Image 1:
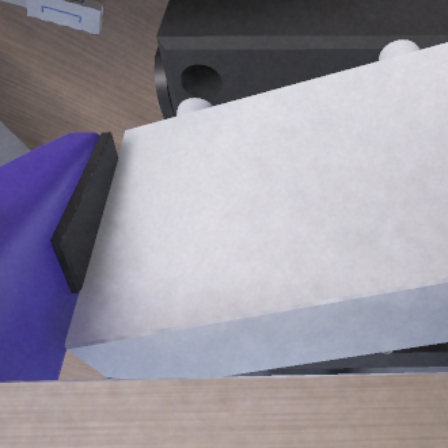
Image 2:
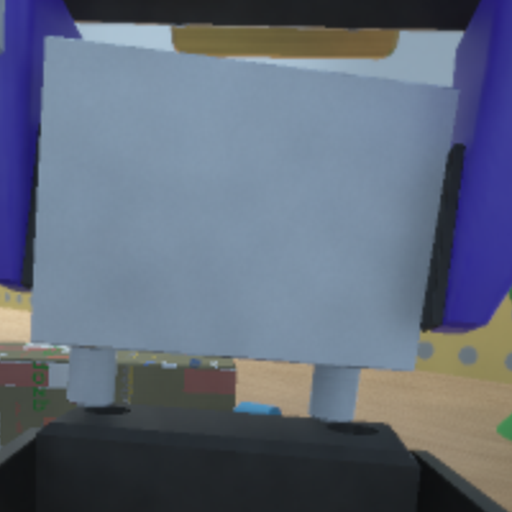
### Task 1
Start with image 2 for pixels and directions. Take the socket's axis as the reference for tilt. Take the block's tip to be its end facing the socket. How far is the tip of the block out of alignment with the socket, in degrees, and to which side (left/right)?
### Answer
3 degrees, left
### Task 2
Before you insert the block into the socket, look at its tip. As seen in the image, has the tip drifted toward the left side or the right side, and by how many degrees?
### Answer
The left side, 3 degrees
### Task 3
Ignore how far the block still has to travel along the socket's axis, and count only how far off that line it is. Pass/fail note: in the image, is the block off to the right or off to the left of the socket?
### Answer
Off to the left
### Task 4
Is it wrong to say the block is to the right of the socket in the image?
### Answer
Yes
